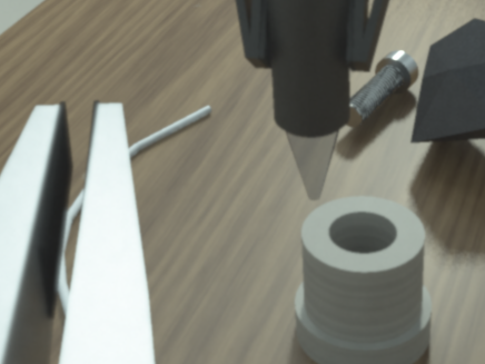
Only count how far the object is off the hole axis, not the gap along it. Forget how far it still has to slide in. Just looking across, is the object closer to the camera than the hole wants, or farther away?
closer

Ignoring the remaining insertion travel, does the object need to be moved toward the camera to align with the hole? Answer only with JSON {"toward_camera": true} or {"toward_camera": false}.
{"toward_camera": false}

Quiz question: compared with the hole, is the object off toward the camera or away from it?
Toward it

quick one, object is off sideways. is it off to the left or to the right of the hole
to the left
